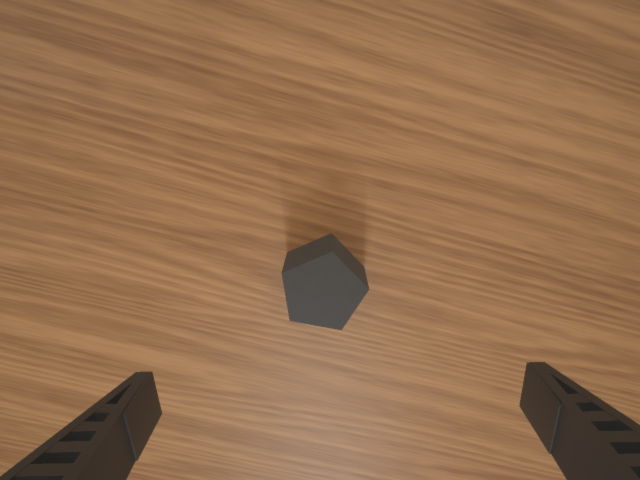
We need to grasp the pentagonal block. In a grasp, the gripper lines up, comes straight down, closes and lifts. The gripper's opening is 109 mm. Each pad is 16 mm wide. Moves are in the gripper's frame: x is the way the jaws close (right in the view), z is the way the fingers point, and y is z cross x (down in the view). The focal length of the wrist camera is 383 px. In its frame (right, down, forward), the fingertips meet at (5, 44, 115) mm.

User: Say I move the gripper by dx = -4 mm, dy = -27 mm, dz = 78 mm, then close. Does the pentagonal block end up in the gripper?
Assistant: No

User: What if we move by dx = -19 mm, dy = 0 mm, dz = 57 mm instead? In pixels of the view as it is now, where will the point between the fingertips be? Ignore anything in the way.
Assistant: (290, 297)

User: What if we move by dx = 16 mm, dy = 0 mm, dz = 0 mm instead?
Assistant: (390, 387)
